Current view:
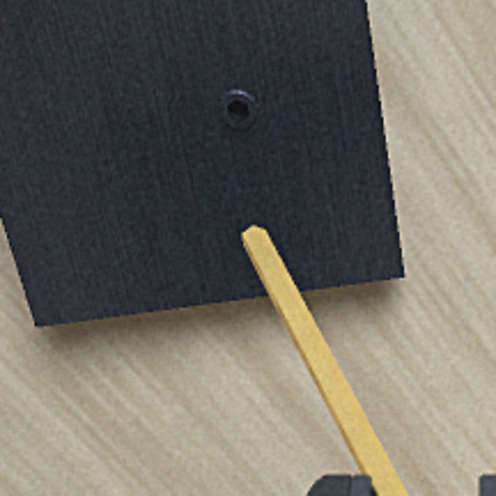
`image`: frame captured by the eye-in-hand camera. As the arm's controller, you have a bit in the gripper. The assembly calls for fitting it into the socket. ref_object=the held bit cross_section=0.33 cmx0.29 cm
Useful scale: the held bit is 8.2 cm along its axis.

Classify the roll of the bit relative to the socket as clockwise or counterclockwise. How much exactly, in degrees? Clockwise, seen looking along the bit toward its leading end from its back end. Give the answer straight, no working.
clockwise, 5 degrees
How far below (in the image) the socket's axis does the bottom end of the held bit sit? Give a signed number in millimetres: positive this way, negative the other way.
-0.1
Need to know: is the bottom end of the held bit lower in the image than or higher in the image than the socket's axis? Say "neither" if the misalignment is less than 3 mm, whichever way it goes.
neither
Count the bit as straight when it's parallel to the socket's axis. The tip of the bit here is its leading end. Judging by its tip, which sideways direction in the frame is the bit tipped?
Left
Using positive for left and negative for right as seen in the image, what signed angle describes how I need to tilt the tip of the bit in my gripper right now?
-15°
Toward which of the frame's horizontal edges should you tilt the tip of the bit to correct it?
Toward the bottom edge
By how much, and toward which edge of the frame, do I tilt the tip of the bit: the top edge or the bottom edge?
15° toward the bottom edge
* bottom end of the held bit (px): (253, 236)
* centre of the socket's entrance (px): (238, 111)
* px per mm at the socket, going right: 6.2
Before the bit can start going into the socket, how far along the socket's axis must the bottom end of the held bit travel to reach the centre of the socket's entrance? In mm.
Unclear from nearly end-on: about 41 to 64 mm. A side view would settle it.
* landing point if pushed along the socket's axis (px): (255, 109)
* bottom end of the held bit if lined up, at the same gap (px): (230, 238)
